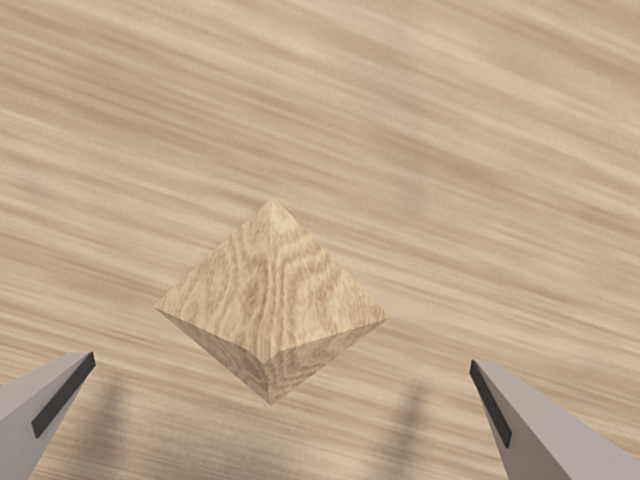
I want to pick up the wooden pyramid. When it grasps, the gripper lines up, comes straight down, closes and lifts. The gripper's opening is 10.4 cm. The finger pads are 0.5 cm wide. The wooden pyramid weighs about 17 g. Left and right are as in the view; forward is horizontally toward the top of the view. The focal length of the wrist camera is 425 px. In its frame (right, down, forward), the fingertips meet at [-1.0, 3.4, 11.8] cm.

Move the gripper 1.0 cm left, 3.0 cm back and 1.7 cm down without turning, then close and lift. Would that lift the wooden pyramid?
No

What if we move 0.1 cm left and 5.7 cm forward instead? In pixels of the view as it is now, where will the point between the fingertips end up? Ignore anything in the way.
[270, 157]

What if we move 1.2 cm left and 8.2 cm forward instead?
[211, 32]

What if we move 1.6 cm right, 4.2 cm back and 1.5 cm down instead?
[337, 436]

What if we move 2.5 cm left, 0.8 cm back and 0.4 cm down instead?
[199, 376]
